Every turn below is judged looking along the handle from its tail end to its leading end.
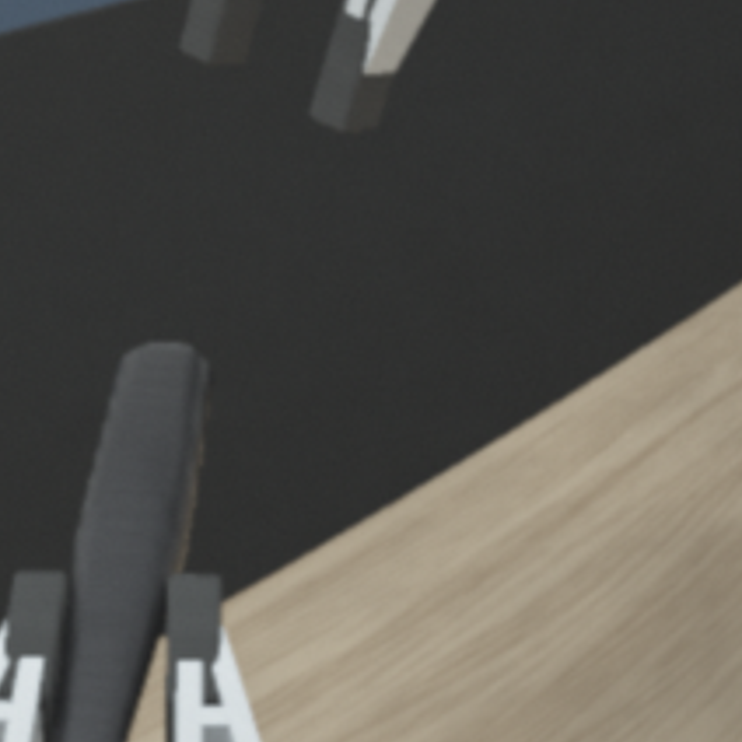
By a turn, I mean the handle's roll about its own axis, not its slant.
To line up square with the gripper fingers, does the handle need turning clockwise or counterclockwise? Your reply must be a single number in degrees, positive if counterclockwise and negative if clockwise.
0
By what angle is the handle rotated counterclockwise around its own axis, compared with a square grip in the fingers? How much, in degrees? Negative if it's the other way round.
0
